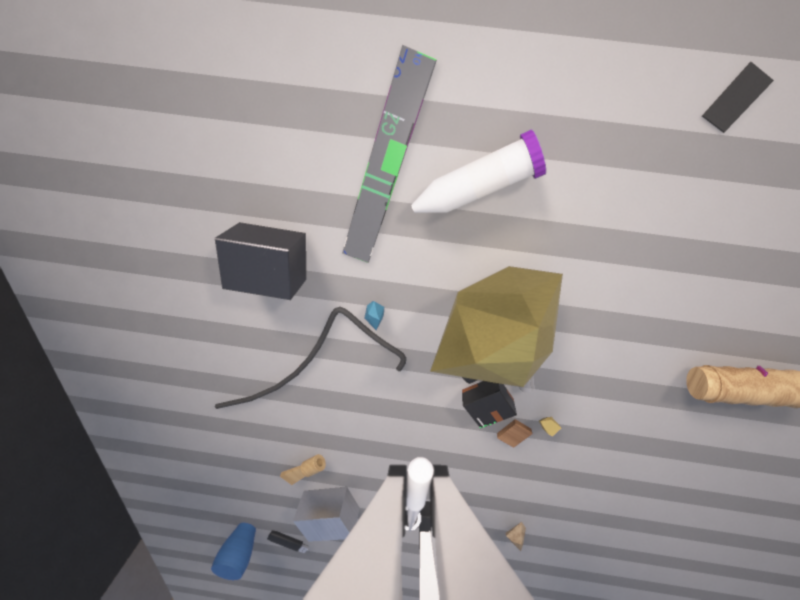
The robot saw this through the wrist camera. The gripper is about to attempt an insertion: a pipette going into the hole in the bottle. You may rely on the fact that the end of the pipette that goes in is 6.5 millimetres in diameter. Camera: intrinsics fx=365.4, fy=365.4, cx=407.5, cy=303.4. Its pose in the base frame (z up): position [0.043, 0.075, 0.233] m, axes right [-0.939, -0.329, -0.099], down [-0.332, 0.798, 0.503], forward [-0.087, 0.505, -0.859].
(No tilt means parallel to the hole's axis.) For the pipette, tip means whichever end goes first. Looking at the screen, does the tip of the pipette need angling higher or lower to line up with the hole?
Higher
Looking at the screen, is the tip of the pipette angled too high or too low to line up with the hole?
Too low
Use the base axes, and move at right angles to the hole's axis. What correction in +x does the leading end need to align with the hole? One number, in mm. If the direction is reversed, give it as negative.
1
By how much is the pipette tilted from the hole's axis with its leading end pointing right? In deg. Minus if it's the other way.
-1
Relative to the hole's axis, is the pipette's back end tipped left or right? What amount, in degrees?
1° right
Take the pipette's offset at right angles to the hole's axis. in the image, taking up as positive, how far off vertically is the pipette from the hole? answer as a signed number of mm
-4 mm
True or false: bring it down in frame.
False
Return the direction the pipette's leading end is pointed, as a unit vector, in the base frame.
[-0.26, 0.92, -0.30]
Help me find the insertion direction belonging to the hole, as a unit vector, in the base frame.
[-0.19, 0.76, -0.62]
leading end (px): (409, 530)
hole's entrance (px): (409, 517)
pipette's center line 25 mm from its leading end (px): (412, 518)
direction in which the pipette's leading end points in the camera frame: [-0.03, 0.67, 0.74]
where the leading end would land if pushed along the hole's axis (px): (409, 527)
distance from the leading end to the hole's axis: 4 mm
